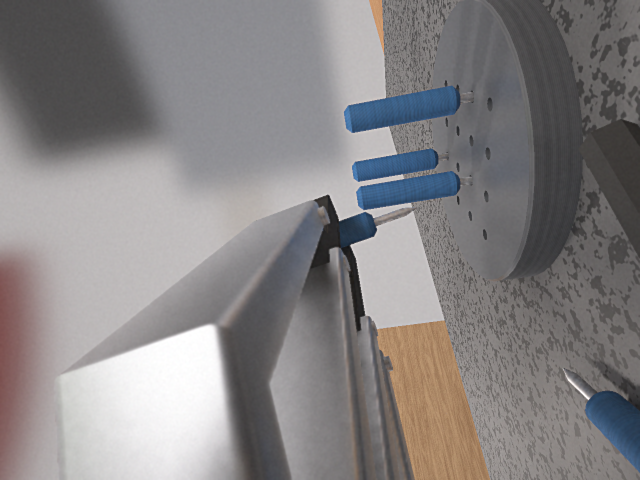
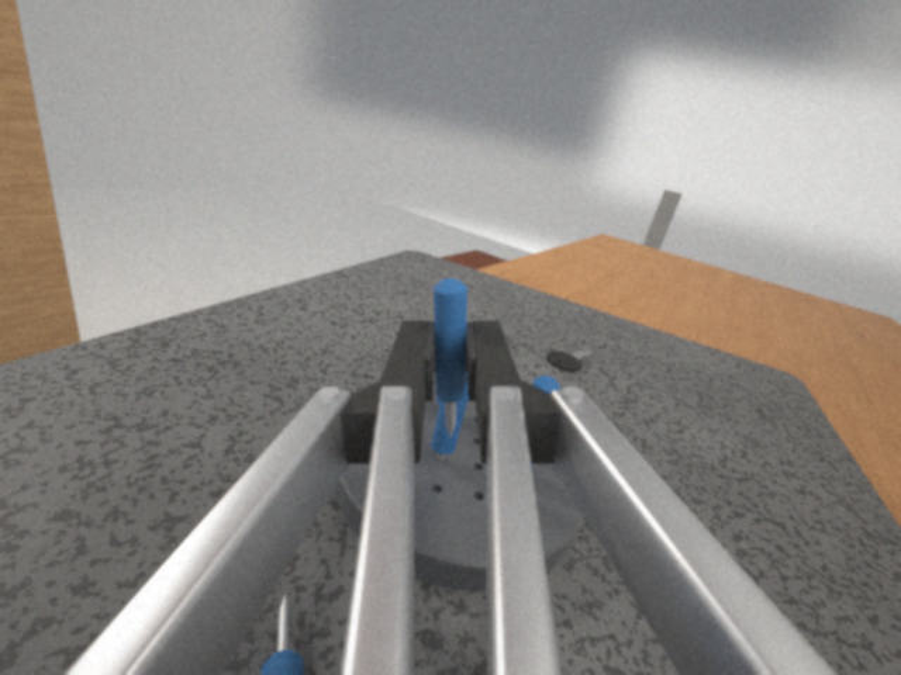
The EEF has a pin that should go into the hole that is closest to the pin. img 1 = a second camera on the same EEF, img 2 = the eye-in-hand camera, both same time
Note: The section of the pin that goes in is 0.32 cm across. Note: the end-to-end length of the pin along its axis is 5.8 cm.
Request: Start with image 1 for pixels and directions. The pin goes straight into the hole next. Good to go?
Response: Not yet. Swing the pin's rear end 11° up in the image and 4° closer to the camera, pivoting on its tip. Then push it straight in.
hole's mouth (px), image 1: [486, 196]
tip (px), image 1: [417, 207]
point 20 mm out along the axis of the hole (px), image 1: [431, 205]
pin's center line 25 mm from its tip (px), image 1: [353, 229]
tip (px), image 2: [450, 436]
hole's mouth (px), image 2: [437, 488]
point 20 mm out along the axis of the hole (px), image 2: [447, 447]
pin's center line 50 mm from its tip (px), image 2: [450, 307]
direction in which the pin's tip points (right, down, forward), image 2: [0.00, 0.89, 0.45]
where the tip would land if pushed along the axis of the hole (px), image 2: [437, 488]
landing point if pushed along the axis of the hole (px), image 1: [486, 196]
